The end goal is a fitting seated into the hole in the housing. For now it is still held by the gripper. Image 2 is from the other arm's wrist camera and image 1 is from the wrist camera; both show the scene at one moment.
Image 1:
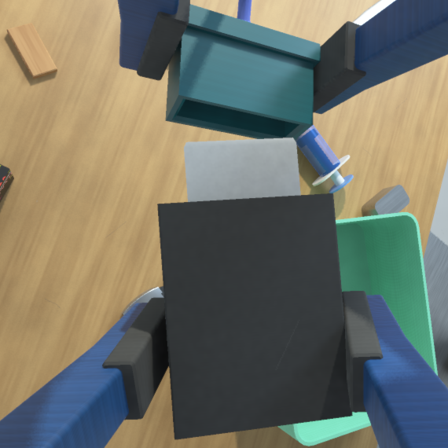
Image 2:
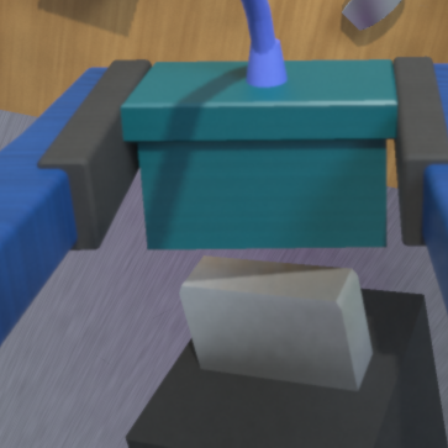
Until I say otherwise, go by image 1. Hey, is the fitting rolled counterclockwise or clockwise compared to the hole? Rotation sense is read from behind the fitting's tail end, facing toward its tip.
Counterclockwise

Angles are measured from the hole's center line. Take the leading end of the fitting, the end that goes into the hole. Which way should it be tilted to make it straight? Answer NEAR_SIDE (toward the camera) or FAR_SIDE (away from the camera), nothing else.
FAR_SIDE

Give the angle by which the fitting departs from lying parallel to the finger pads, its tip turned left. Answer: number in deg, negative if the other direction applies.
+2.9

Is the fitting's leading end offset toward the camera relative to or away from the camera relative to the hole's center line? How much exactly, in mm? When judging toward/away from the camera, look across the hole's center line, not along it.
Toward, 4.0 mm

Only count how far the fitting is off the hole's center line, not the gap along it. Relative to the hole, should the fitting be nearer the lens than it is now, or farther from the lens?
Farther

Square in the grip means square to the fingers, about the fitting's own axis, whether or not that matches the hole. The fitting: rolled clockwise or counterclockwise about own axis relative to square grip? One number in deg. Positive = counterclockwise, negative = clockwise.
-9.5

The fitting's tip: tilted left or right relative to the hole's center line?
Left

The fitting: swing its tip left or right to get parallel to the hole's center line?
Right

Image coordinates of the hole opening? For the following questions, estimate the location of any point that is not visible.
[239, 122]

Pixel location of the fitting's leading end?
[240, 143]

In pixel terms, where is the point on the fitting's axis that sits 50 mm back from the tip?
[255, 338]

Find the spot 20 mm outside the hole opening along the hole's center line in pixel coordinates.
[237, 194]

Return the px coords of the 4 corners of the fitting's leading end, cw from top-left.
[186, 142], [293, 137], [289, 145], [188, 149]

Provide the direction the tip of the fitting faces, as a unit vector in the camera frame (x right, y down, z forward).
[-0.08, -1.00, 0.04]

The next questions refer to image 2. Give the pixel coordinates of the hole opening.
[273, 221]

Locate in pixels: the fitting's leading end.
[265, 277]

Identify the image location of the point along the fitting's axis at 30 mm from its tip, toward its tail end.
[299, 419]

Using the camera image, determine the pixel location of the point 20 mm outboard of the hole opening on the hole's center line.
[277, 328]

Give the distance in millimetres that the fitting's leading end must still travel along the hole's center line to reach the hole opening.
7.6 mm

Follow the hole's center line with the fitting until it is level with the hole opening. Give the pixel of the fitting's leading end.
[263, 234]

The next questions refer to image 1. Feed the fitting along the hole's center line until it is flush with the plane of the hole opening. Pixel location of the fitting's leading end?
[241, 116]
